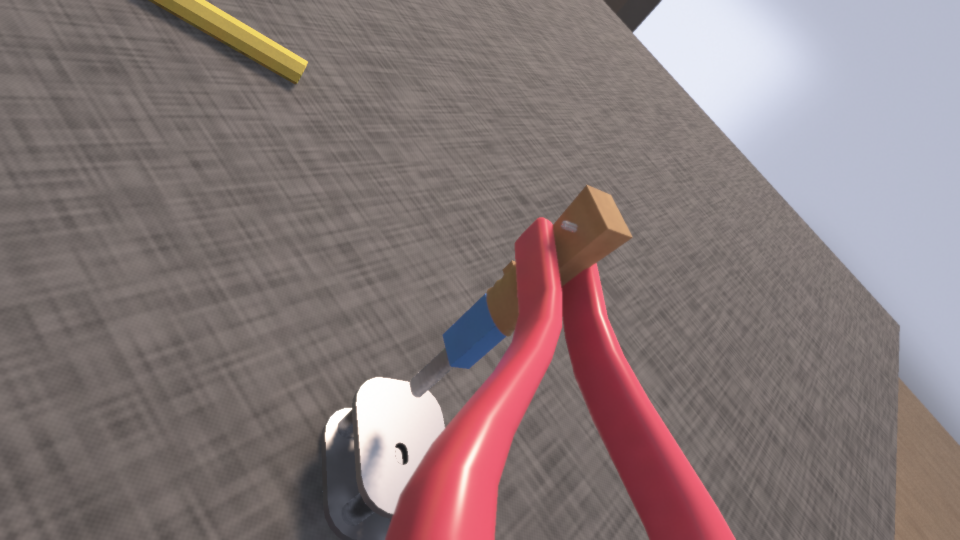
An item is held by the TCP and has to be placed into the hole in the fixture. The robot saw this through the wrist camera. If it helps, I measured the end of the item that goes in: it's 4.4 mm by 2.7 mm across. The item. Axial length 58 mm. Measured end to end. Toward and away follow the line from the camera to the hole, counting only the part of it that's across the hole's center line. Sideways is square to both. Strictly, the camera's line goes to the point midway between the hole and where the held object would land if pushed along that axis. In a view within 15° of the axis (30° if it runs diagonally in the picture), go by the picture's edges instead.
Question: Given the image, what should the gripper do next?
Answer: Turn the item 4° clockwise, as seen from its back end. Move the item 8.5 mm toward the bottom of the picture and 4.9 mm toward the viewer. Then slide it straight in.
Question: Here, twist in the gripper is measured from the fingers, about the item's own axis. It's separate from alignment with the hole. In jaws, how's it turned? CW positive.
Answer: -17°
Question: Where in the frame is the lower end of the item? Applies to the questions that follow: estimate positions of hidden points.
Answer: [415, 388]
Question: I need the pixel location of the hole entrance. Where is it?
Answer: [401, 453]
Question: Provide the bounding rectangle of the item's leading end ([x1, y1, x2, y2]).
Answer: [409, 379, 421, 397]
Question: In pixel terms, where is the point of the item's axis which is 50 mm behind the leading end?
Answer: [575, 242]
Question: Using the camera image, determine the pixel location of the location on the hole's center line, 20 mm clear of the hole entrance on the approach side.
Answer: [454, 410]
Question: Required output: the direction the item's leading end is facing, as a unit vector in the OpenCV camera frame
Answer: [-0.58, 0.59, 0.56]
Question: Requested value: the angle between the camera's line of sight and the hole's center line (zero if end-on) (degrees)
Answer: 39°
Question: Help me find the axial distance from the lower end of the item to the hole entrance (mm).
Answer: 10.5 mm
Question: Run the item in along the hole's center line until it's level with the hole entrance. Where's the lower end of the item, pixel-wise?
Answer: [390, 411]
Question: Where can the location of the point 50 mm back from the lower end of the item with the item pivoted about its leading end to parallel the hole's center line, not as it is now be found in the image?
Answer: [575, 242]
